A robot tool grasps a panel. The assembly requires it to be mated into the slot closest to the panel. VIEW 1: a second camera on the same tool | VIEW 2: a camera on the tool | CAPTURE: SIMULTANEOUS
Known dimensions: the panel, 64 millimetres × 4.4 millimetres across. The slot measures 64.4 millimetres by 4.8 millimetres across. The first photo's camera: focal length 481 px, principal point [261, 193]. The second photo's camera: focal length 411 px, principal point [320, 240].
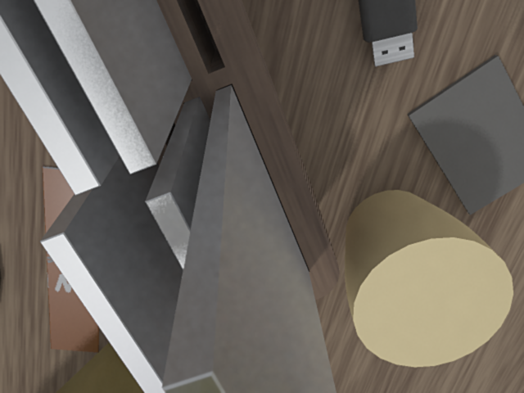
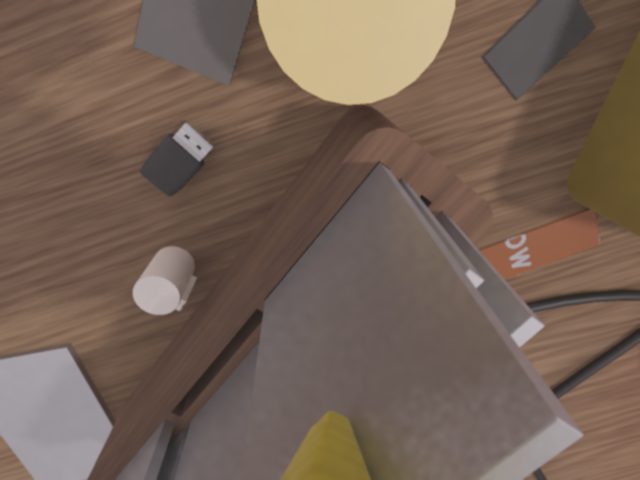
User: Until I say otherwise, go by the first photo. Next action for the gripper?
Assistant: It's lined up and straight, so push it straight in.
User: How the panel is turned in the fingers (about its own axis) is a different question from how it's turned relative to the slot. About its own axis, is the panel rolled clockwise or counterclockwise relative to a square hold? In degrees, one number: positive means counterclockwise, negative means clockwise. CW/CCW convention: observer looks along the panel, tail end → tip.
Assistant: 0
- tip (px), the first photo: [266, 189]
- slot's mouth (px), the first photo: [267, 189]
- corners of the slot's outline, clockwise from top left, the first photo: [215, 90], [232, 83], [310, 271], [295, 276]
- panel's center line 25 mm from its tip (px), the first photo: [272, 232]
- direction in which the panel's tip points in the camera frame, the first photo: [-0.04, -0.43, 0.90]
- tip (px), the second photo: [323, 239]
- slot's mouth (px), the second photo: [323, 239]
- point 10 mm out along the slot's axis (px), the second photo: [324, 252]
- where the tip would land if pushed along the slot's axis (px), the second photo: [323, 239]
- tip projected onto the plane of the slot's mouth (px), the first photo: [266, 189]
